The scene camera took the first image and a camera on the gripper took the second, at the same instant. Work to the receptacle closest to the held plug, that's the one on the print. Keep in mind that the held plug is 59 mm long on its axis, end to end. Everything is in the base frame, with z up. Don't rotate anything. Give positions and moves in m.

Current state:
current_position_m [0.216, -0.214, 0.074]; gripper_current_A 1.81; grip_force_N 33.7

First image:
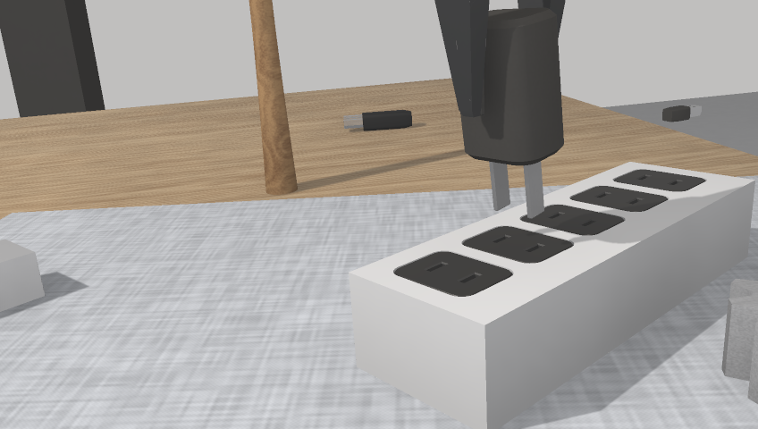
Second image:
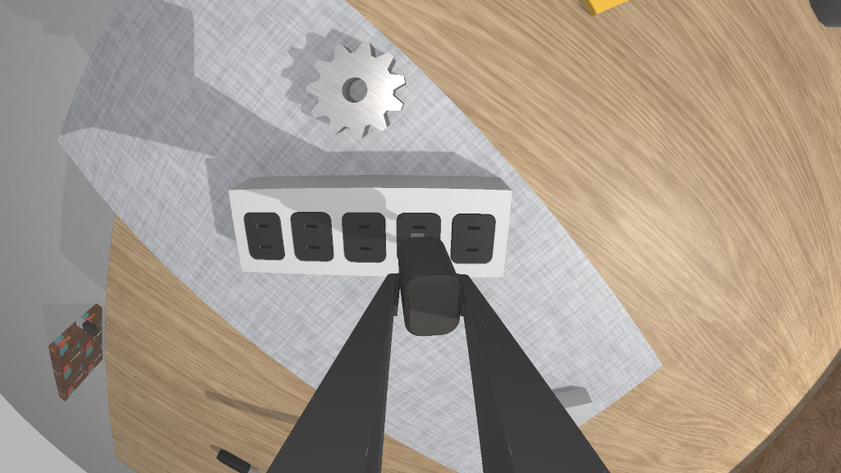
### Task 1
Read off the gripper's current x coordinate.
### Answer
0.216 m
